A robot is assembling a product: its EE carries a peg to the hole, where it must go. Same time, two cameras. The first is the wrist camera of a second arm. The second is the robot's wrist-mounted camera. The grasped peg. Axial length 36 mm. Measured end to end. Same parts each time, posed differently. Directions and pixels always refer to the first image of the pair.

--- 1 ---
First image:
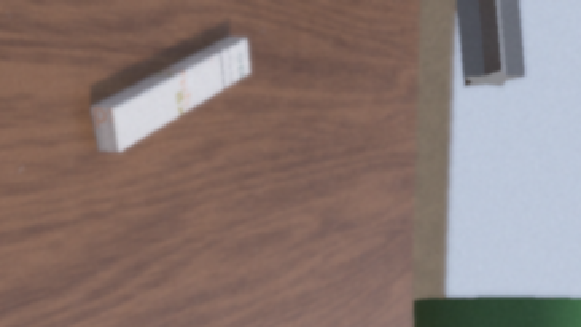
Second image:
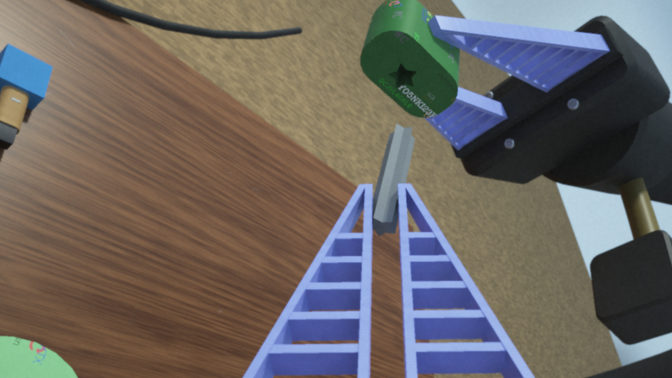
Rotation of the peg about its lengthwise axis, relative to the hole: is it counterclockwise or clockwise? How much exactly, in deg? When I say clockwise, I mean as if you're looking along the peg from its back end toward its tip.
Counterclockwise, 18 deg
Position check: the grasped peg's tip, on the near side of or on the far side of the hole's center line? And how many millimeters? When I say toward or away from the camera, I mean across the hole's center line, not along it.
Near side, 3.7 mm
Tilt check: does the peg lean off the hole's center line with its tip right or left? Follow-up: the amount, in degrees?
Right, 5 deg

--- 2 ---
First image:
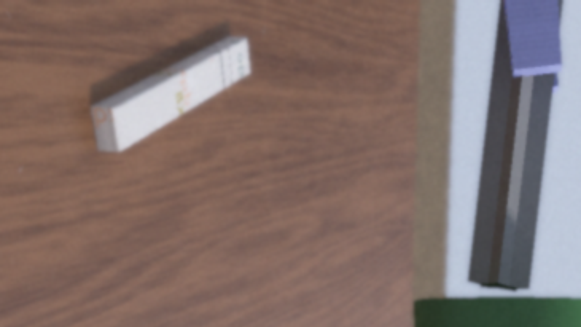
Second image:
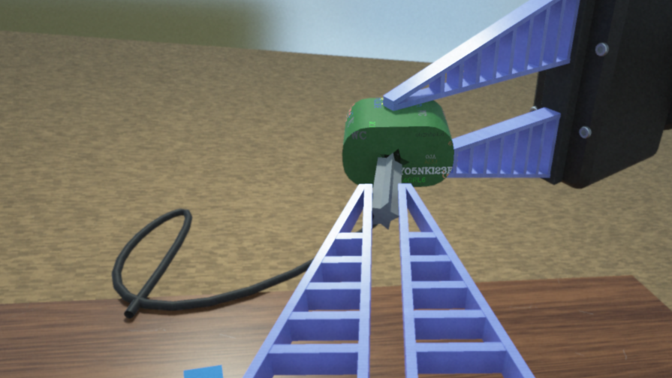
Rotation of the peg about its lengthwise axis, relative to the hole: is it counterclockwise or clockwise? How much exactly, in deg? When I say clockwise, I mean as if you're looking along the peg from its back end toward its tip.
0 deg
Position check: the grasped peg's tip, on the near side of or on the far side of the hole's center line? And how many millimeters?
Far side, 1.5 mm
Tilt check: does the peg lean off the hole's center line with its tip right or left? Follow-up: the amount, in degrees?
Left, 7 deg

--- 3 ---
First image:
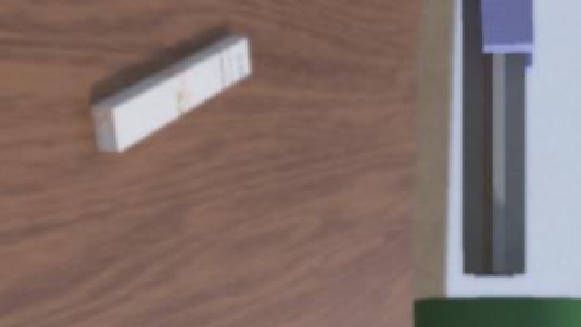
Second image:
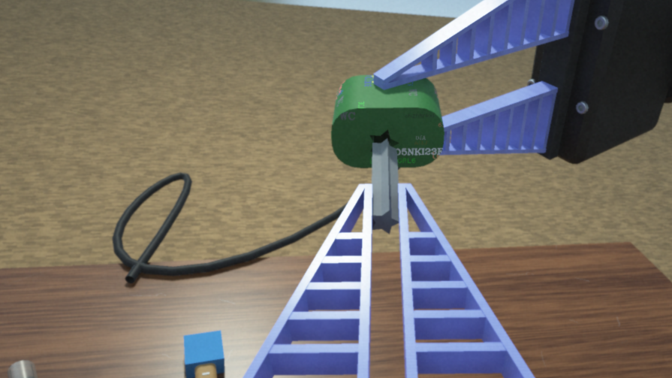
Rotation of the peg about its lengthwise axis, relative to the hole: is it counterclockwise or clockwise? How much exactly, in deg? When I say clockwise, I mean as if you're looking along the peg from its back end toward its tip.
0 deg
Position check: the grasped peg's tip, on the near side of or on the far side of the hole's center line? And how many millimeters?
Near side, 0.1 mm
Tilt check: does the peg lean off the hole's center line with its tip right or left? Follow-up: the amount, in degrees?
0 deg

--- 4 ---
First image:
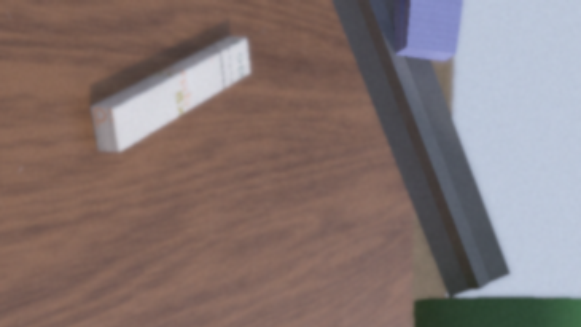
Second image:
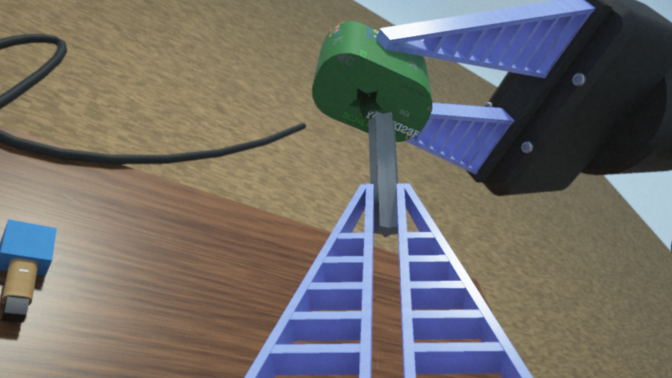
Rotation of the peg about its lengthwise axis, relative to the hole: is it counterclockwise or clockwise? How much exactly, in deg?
0 deg
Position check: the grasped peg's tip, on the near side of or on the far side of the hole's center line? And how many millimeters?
Near side, 5.8 mm
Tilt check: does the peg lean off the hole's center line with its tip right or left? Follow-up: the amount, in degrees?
Right, 21 deg

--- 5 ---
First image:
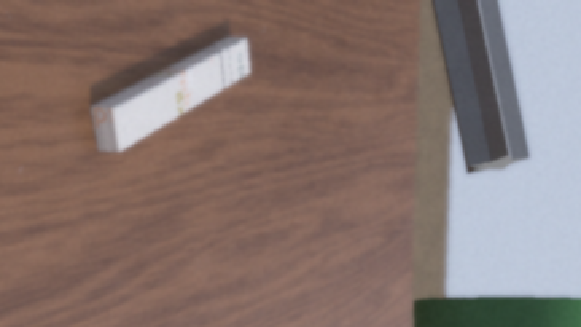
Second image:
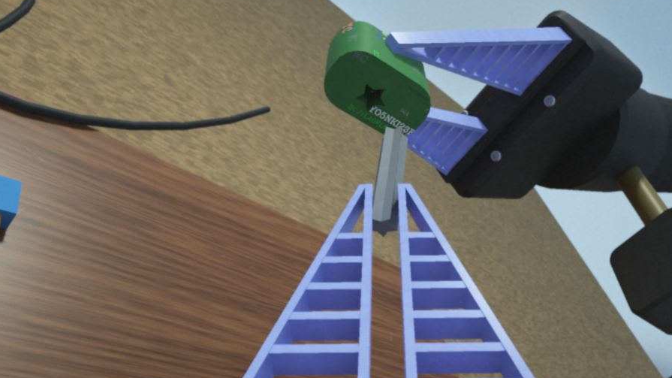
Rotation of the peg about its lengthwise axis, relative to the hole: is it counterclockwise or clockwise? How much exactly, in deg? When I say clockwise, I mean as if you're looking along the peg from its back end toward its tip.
Counterclockwise, 22 deg
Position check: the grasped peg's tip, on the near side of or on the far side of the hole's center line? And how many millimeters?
Near side, 7.9 mm
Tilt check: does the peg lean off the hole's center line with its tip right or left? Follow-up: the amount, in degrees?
Right, 12 deg

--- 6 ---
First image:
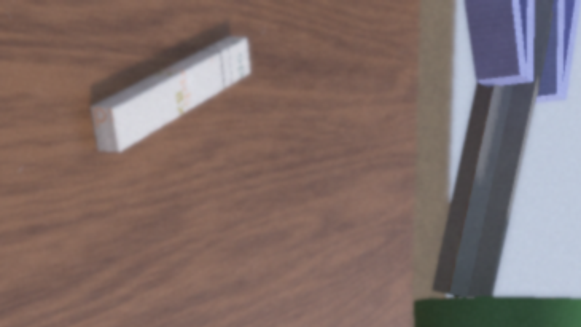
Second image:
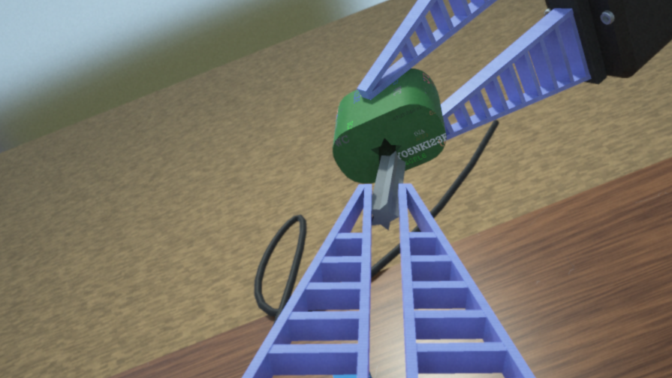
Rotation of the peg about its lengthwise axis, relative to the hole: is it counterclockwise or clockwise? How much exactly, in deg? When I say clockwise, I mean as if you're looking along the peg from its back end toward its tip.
Clockwise, 23 deg
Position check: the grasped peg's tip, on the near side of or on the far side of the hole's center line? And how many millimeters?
0.0 mm
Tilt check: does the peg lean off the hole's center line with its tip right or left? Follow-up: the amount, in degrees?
Left, 13 deg
